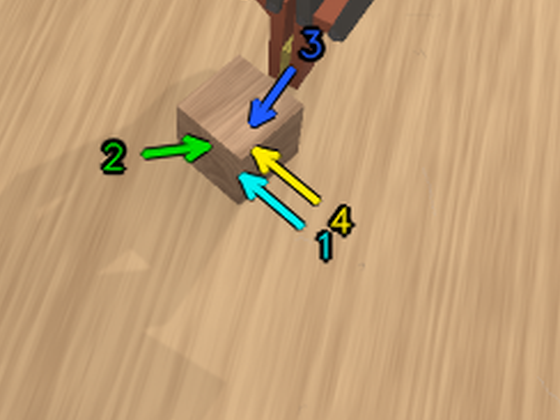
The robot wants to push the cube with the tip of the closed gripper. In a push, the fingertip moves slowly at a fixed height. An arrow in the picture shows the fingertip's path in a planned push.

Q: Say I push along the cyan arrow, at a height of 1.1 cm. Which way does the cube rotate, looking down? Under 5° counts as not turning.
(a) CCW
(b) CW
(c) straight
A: b
